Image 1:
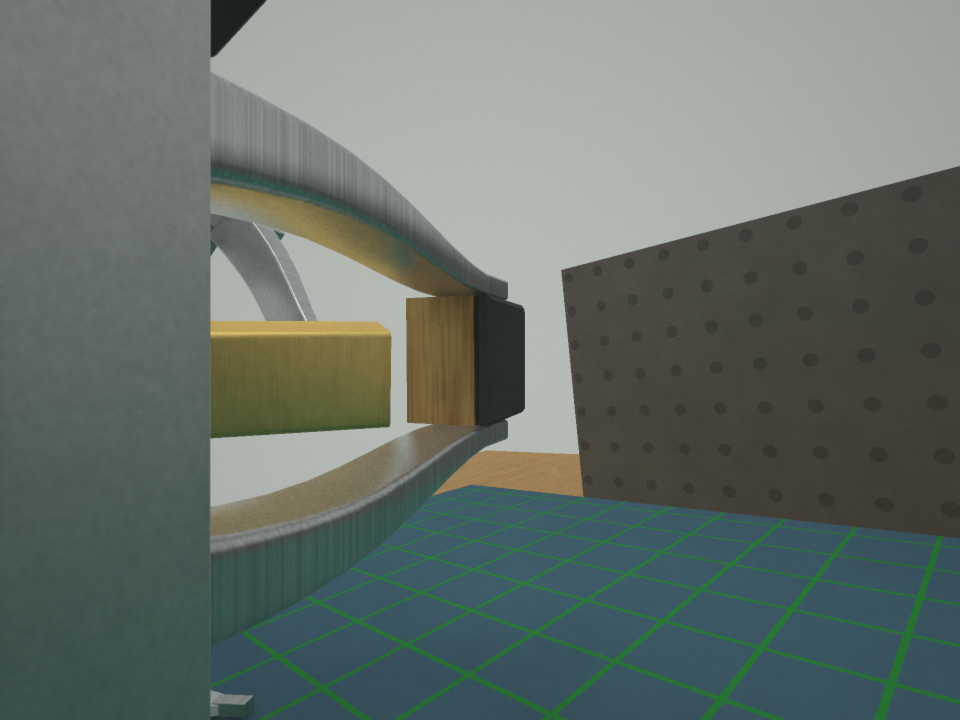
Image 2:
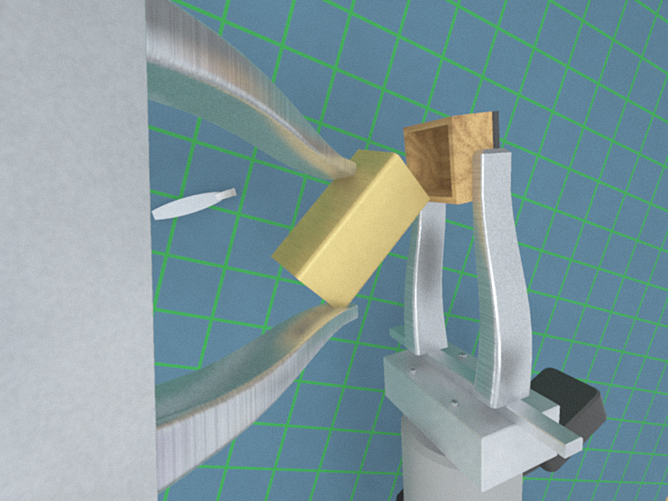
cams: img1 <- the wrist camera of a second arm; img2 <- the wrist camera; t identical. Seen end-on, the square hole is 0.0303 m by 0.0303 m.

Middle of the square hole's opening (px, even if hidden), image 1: (432, 359)
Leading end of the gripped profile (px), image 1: (382, 371)
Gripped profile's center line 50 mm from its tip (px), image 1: (213, 376)
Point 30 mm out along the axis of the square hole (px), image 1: (352, 359)
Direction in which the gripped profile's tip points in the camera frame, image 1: [0.94, -0.02, 0.34]
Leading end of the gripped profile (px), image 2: (393, 174)
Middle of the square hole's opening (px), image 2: (428, 163)
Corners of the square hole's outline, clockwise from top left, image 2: (406, 133), (447, 124), (452, 197), (411, 195)
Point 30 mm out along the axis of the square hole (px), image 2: (370, 172)
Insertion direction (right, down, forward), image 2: [0.91, -0.22, 0.35]
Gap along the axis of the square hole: 17 mm
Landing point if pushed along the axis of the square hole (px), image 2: (423, 169)
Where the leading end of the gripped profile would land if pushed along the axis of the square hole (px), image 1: (429, 371)
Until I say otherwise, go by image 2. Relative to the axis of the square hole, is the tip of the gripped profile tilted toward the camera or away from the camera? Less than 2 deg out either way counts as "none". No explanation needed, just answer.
Toward
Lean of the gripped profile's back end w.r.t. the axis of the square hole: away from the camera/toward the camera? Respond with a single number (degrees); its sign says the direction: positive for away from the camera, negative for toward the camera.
4
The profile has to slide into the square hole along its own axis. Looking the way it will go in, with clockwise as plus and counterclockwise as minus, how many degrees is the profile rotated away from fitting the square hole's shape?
+10°
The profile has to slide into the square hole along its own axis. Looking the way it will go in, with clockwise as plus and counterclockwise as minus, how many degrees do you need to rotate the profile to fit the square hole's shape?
-10°
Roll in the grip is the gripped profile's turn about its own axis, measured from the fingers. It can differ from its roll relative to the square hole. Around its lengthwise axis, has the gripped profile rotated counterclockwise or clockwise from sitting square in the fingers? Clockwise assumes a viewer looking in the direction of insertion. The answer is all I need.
Clockwise
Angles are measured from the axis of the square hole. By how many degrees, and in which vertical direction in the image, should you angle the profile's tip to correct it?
39° down
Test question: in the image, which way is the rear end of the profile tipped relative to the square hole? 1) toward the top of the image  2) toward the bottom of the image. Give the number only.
2
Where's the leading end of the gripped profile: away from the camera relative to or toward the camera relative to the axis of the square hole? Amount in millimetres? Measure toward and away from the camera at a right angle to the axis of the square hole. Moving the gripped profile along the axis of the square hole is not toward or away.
Away, 4 mm
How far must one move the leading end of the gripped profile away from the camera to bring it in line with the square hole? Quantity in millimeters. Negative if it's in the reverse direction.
-4
